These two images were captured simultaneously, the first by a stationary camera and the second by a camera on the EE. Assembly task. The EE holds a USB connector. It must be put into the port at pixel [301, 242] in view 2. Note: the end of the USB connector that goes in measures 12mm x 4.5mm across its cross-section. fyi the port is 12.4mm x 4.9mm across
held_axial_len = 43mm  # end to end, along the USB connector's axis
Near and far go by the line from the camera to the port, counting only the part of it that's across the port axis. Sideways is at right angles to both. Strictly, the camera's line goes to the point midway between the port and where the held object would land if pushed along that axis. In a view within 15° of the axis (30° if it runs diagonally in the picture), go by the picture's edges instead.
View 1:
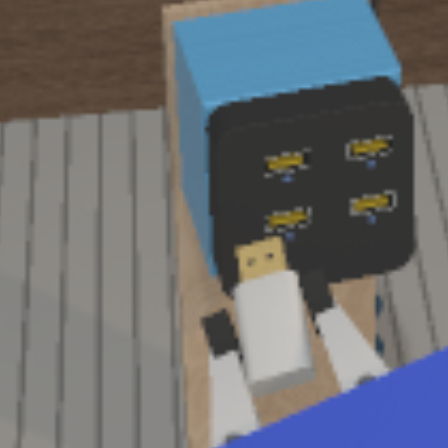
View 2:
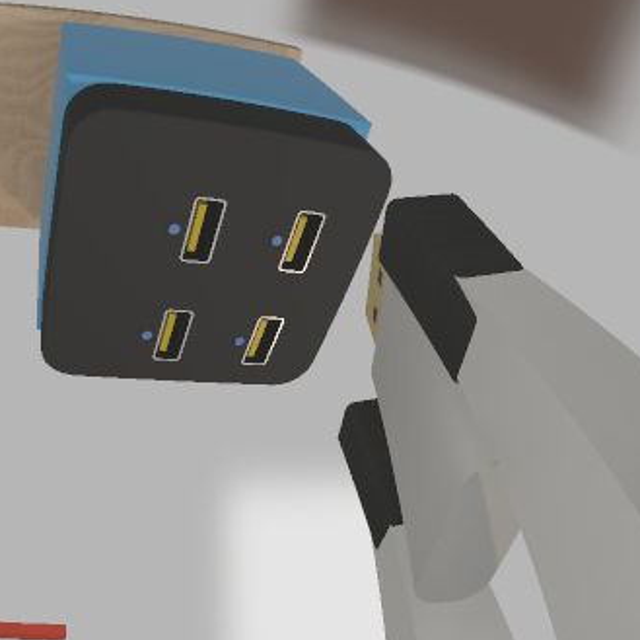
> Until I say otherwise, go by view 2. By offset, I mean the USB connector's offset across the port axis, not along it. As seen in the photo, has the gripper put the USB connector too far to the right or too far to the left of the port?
It has put it too far to the right.

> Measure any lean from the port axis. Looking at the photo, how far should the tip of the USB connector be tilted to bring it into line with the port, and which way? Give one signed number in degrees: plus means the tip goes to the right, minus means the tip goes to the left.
-7°

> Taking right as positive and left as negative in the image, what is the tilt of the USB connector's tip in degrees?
7°

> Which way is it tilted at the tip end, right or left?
right

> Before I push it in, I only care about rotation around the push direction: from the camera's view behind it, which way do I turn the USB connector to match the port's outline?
Clockwise

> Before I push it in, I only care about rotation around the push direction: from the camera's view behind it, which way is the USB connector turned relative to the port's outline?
Counterclockwise

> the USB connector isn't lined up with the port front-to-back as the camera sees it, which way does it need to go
back, away from the camera

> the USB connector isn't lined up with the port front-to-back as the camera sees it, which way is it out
forward, toward the camera

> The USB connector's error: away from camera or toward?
Toward the camera.

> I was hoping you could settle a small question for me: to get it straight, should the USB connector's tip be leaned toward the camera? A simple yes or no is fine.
Yes

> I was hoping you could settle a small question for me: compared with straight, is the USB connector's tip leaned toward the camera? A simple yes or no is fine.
No
